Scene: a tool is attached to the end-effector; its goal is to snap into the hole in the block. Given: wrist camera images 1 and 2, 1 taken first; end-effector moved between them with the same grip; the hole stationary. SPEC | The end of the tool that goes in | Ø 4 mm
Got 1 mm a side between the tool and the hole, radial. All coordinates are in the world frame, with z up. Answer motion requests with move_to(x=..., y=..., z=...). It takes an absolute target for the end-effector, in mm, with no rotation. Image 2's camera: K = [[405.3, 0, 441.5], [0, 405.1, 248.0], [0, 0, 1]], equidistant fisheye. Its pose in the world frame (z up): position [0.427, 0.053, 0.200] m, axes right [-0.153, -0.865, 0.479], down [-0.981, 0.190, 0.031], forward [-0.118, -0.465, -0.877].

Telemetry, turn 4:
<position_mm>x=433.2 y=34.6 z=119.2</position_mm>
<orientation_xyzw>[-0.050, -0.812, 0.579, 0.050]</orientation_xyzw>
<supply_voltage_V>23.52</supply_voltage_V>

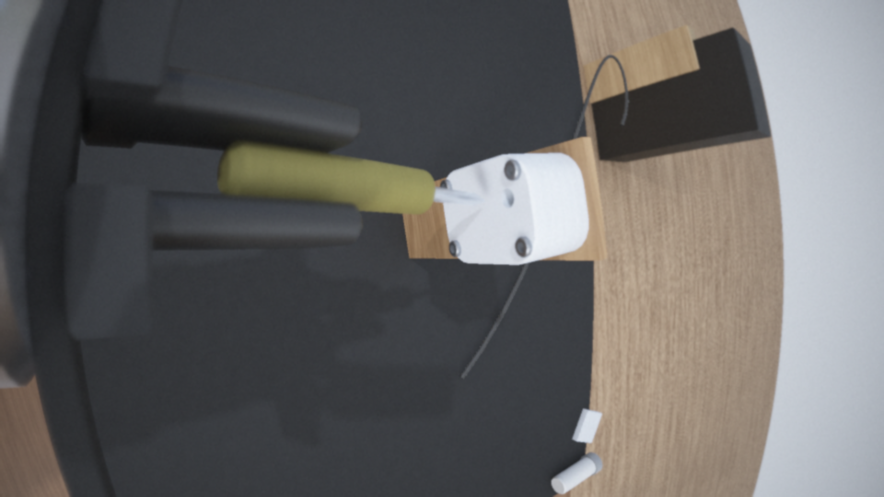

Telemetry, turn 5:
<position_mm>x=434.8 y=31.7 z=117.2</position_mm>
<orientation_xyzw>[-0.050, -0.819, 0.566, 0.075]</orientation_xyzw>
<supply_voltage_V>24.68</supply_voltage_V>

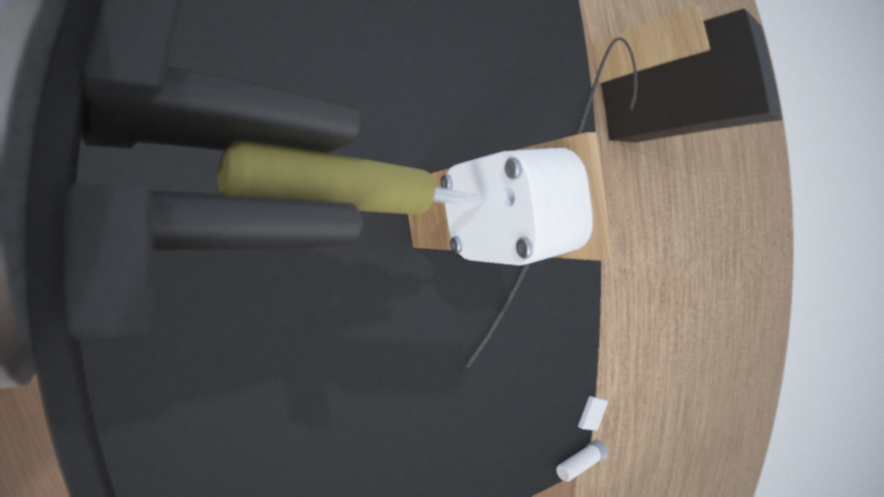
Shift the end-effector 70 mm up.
move_to(x=434.8, y=31.7, z=187.2)
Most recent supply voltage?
24.68 V
